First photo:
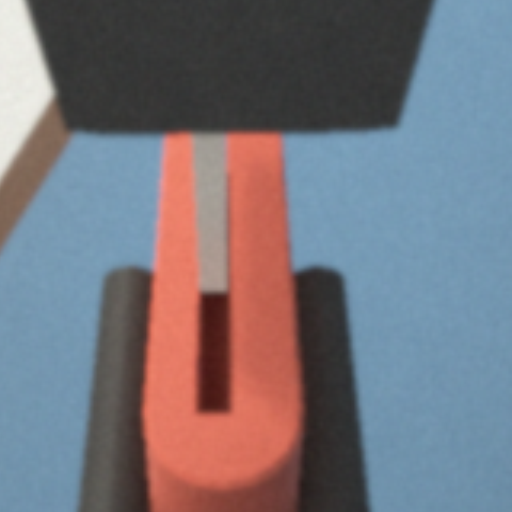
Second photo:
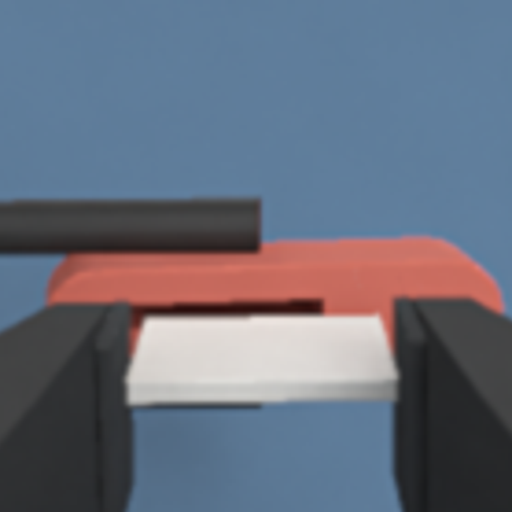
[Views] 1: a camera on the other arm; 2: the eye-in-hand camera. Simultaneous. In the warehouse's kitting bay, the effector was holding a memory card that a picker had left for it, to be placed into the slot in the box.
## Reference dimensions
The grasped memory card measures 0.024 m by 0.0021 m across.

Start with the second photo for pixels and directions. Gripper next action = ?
Swing the memory card's back end 6 deg to the right, pivoting on its leading end. Shift the memory card 4.9 mm to the left. Then slide it straight in.

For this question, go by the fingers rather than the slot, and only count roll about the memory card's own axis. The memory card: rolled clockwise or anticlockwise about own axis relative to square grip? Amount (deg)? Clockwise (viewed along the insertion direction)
0 deg

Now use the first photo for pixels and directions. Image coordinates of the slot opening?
(214, 277)

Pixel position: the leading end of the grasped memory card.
(214, 167)

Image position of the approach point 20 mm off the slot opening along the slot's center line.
(213, 95)

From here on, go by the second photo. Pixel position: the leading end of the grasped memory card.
(262, 327)

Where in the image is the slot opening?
(209, 314)

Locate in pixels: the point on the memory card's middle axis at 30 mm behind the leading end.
(262, 386)

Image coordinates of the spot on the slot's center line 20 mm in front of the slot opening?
(224, 352)

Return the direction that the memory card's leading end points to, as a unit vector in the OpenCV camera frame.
[0.02, -0.22, 0.98]

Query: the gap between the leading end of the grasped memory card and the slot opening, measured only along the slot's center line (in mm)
8.0 mm

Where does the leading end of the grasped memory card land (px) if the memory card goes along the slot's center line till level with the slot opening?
(255, 313)

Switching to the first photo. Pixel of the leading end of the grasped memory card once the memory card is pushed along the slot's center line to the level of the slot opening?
(215, 232)
